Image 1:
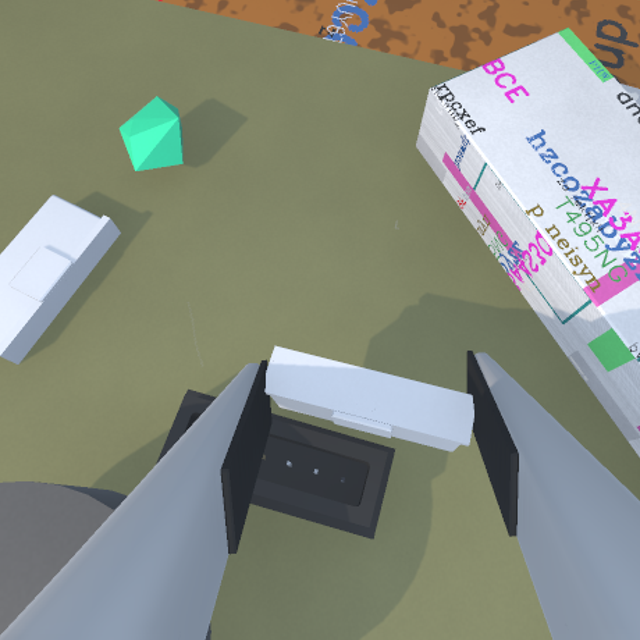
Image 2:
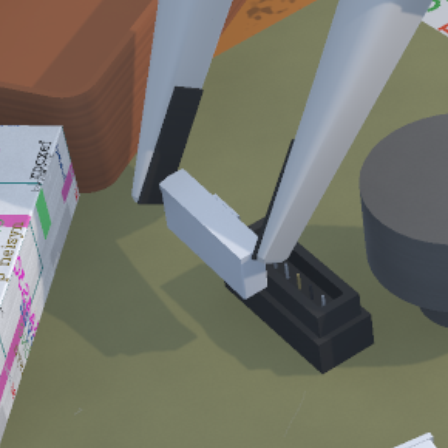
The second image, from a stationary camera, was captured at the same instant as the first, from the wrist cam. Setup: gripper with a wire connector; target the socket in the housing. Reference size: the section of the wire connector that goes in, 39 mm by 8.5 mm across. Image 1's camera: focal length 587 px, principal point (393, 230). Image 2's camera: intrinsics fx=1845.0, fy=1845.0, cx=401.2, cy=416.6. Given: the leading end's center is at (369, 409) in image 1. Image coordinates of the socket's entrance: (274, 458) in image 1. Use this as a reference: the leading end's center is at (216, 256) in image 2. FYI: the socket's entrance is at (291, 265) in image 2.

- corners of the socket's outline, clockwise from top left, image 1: (192, 411), (371, 462), (359, 508), (175, 454)
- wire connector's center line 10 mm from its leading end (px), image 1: (369, 401)
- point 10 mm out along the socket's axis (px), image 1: (270, 454)
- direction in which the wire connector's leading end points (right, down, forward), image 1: [-0.03, 0.45, 0.89]
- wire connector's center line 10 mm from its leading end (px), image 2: (213, 231)
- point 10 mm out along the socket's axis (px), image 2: (287, 239)
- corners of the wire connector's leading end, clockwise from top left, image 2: (166, 226), (189, 213), (268, 286), (244, 300)
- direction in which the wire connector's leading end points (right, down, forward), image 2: [0.02, 0.64, 0.77]
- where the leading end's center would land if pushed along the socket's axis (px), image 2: (217, 260)
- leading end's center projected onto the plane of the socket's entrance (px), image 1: (369, 410)
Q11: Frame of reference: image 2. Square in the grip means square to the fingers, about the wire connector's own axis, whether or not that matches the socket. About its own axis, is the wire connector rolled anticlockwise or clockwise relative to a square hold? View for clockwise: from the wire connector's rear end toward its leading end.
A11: clockwise
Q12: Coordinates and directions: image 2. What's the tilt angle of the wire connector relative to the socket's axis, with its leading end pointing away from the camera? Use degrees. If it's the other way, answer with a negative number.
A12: +4
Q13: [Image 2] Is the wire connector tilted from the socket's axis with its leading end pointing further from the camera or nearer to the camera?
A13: further
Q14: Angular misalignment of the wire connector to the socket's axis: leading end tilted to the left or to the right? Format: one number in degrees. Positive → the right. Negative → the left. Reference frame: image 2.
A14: -2
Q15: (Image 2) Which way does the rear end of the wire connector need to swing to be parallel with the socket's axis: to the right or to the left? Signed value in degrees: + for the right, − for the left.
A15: -2
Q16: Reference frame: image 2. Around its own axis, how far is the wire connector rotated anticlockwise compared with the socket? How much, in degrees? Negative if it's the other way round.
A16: +1
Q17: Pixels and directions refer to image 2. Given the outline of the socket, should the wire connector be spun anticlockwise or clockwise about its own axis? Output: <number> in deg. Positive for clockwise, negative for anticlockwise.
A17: +1
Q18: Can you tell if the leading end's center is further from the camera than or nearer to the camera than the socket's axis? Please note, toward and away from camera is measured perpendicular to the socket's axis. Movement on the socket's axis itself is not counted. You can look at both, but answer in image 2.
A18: further
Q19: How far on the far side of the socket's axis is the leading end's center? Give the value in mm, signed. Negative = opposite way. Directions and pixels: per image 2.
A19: +7.3
